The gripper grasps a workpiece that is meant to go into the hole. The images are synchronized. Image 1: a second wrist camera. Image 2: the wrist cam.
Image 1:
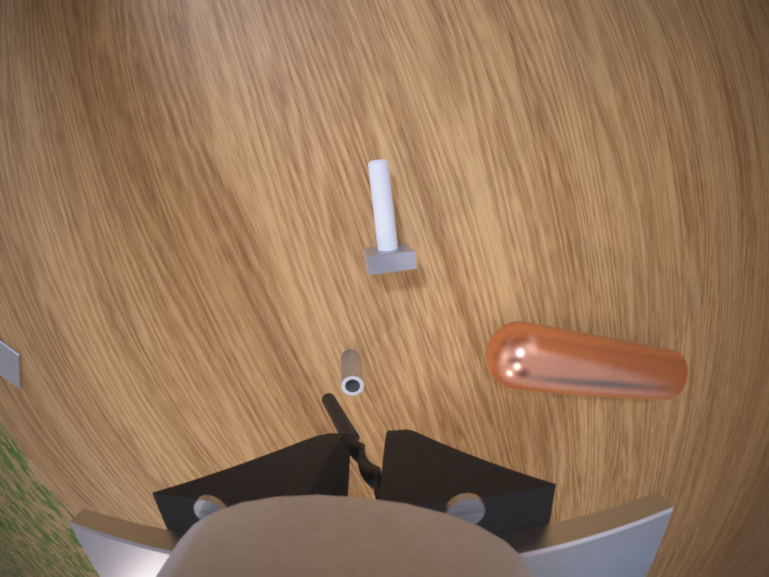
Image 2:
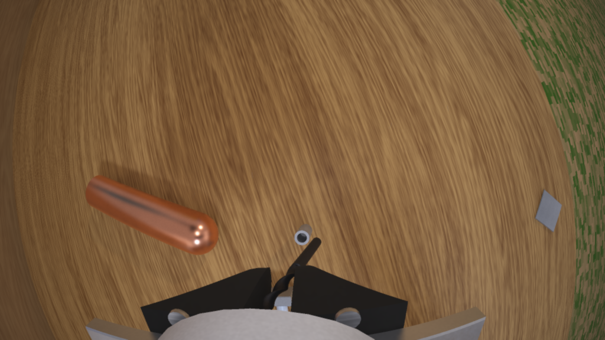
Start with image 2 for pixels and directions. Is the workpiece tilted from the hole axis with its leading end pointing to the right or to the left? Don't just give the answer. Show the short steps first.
Leading end at (317, 241)
50 mm back along its center line: (280, 288)
If it were straight, that would be at (310, 271)
The difference has a component of 30.9 px to the left
At about 2.67 px/mm, that's 30.9 / 2.67 = 11.6 mm
Its rear end leans asin(11.6 / 50) = 13° that way, so its leading end points to the right
Answer: right
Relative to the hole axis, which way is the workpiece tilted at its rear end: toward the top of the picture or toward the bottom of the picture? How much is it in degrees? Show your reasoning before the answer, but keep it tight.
Leading end at (317, 241)
50 mm back along its center line: (280, 288)
If it were straight, that would be at (310, 271)
The difference has a component of 19.9 px toward the bottom of the picture
At about 2.42 px/mm, that's 19.9 / 2.42 = 8.2 mm
Its rear end leans asin(8.2 / 50) = 9° that way, so its leading end points toward the top of the picture
Answer: down, 9 deg
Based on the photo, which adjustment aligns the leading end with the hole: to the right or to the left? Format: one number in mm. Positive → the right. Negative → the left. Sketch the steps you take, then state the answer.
Leading end at (317, 241), hole at (301, 237)
Gap along the axis ≈ 8.9 mm
Pushed straight in, it lands at (317, 238)
Its miss has a component of 15.9 px to the right
Scale that way ≈ 1.69 px/mm
Offset = 15.9 / 1.69 = 9.4 mm
Answer: -9.4
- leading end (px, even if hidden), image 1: (328, 399)
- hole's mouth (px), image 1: (352, 385)
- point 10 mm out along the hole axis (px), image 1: (353, 399)
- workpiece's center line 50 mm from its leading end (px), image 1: (368, 468)
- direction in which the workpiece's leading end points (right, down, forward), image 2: [0.36, -0.13, 0.92]
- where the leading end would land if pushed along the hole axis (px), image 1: (328, 387)
